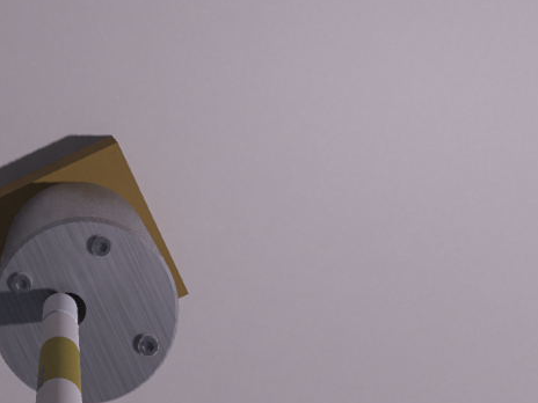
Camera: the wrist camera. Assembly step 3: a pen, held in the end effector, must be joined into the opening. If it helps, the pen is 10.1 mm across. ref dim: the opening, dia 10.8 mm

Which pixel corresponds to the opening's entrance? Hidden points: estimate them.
(68, 310)
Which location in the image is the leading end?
(60, 308)
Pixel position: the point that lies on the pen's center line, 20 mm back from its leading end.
(59, 347)
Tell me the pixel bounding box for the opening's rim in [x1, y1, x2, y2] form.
[50, 292, 86, 328]
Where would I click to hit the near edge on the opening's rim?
(67, 292)
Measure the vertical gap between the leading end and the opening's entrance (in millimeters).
3 mm
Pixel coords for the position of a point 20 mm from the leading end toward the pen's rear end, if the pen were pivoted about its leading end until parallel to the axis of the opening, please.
(61, 345)
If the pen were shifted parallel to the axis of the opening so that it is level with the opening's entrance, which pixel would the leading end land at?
(59, 303)
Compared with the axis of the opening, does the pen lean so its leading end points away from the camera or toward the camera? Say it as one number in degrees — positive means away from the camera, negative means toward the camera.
-2
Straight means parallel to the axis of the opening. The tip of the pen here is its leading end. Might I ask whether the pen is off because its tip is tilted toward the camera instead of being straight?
Yes
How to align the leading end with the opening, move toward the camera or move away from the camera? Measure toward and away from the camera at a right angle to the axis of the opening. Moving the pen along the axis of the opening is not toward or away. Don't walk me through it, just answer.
Away
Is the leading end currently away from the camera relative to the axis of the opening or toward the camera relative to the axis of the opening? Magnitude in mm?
Toward, 2 mm
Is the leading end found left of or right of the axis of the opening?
Left
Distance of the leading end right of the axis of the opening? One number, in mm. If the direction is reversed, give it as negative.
-3
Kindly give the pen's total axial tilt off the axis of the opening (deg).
2 deg
